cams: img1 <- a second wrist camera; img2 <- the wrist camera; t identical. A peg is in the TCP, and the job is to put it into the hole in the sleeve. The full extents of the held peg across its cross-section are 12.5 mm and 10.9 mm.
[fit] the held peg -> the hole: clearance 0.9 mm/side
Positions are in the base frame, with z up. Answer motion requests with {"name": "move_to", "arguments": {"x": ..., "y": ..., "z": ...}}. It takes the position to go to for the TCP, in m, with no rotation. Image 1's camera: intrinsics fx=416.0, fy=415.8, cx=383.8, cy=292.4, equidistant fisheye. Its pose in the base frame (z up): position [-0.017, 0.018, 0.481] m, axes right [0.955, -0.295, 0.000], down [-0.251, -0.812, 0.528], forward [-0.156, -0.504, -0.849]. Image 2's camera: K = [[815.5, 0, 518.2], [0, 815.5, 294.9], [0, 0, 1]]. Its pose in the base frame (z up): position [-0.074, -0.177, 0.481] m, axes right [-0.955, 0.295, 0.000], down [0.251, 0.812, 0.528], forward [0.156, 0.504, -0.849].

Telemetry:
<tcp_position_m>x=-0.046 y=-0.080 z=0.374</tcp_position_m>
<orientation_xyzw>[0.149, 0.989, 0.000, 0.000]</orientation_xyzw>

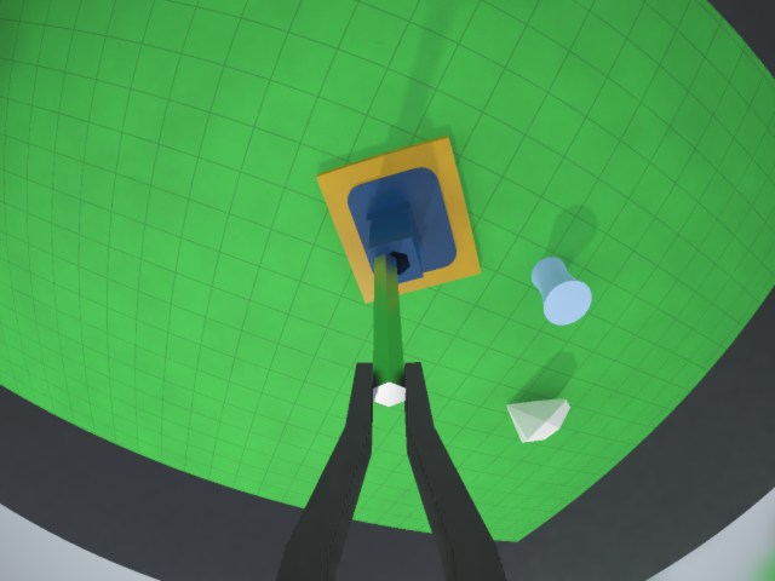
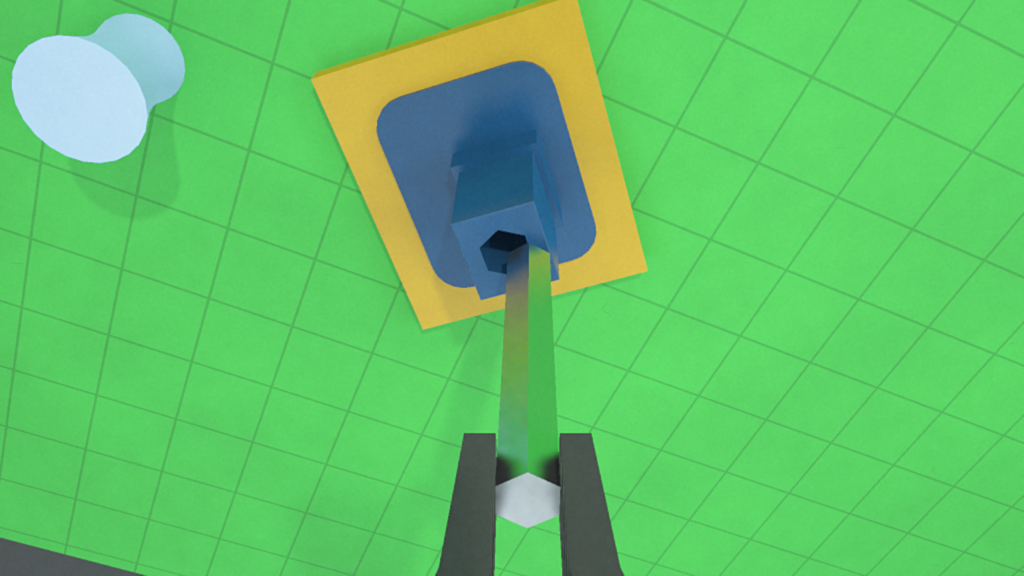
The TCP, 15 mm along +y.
{"name": "move_to", "arguments": {"x": -0.046, "y": -0.065, "z": 0.374}}
